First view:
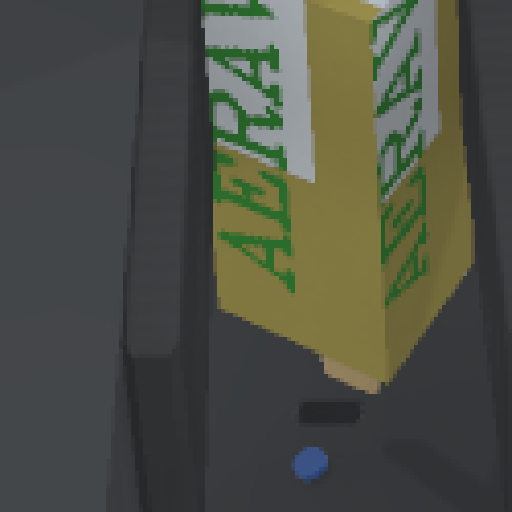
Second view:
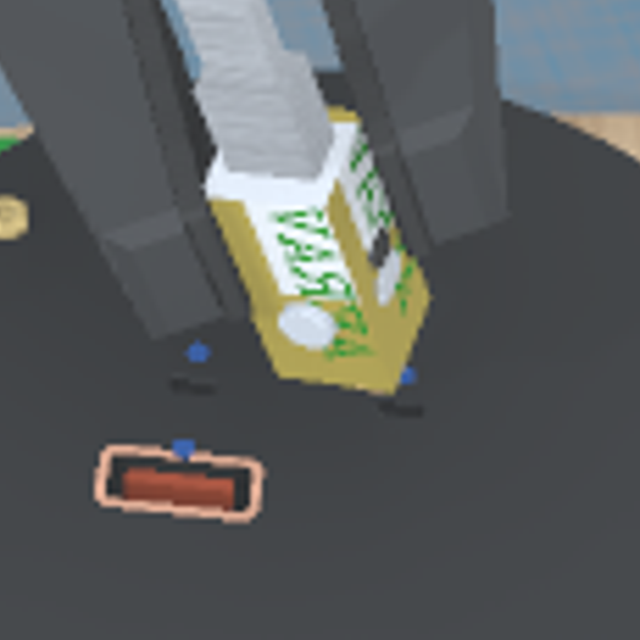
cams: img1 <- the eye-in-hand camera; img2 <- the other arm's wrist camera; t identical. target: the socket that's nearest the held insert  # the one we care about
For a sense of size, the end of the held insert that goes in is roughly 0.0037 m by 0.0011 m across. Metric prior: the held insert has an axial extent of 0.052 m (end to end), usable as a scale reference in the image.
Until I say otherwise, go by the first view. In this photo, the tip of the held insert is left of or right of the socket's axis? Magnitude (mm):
2.2 mm right

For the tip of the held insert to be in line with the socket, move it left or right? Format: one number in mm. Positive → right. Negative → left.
-2.2

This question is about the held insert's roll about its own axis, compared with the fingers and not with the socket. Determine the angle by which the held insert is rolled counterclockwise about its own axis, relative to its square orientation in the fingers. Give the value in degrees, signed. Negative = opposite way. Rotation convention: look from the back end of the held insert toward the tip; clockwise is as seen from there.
-32

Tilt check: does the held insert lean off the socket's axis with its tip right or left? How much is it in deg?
17° left

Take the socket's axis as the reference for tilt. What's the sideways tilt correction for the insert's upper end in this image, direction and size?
Left, 17°

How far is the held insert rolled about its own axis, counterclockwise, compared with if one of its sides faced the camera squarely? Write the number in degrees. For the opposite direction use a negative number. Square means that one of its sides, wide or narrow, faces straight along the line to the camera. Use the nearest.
-32

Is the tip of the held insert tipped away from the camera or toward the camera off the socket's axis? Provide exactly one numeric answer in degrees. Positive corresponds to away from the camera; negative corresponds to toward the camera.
6

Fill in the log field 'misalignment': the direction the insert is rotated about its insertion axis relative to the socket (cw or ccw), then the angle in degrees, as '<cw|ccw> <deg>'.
cw 14

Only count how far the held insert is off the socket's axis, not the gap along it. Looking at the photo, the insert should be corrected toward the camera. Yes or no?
No

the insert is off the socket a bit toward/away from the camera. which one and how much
toward, 1.5 mm
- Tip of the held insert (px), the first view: (352, 377)
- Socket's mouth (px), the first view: (328, 411)
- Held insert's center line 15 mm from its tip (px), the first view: (341, 185)
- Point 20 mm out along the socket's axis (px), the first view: (202, 174)
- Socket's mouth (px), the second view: (400, 408)
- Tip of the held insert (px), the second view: (373, 386)
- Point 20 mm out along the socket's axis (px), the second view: (420, 257)
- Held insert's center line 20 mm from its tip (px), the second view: (319, 249)
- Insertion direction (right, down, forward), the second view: [-0.06, 0.61, 0.79]
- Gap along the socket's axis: 2.8 mm
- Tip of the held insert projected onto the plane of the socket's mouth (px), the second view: (371, 406)
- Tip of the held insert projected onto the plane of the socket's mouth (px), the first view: (368, 409)
